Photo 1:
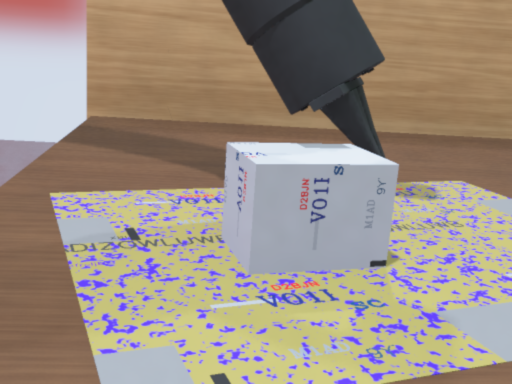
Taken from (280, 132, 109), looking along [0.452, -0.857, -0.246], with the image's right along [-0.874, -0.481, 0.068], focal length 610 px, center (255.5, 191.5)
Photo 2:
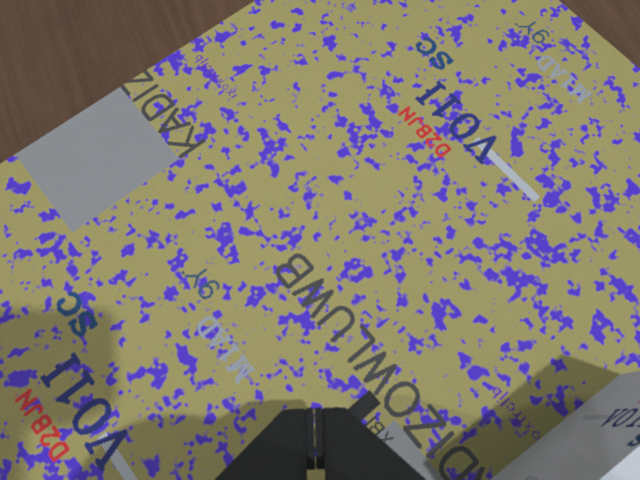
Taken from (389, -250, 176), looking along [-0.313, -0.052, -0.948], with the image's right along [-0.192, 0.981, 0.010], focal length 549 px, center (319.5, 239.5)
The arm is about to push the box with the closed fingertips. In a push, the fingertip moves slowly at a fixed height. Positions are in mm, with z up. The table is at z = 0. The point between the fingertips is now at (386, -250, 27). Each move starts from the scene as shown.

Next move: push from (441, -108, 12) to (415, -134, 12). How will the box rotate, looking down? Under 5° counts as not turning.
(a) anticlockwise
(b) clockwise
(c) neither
c

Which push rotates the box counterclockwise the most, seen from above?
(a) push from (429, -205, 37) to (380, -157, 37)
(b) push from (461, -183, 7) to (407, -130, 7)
(b)

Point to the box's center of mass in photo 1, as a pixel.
(304, 203)
